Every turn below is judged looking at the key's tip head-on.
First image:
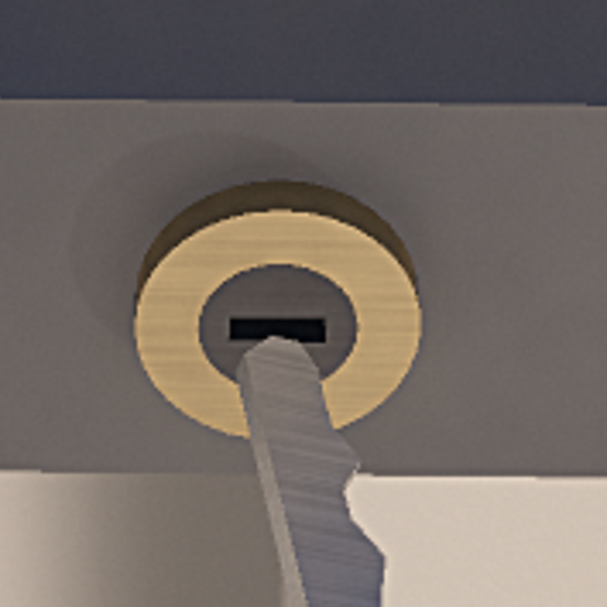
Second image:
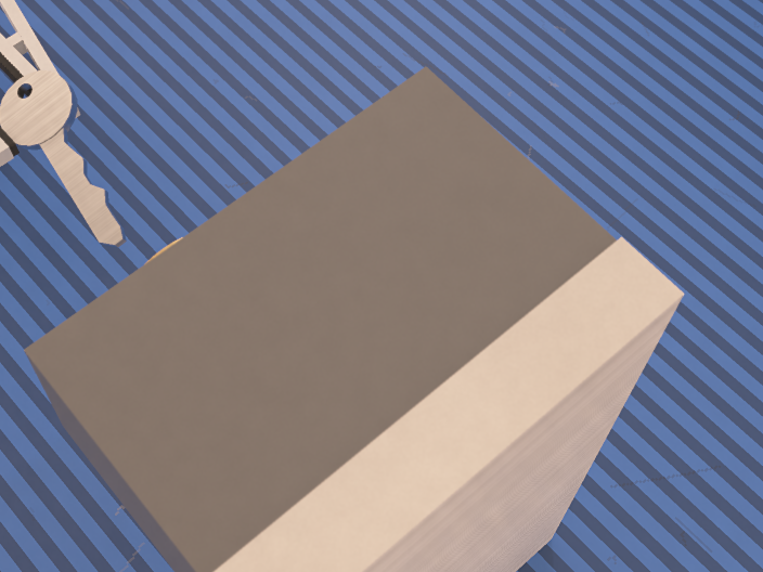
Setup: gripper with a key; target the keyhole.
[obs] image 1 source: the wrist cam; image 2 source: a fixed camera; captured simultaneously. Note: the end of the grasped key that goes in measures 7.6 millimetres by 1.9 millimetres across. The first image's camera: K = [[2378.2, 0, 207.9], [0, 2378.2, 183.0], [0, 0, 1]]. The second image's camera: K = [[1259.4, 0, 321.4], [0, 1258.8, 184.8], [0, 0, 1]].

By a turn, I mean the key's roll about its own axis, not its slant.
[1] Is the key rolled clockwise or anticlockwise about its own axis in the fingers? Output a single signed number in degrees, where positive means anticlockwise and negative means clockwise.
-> +20
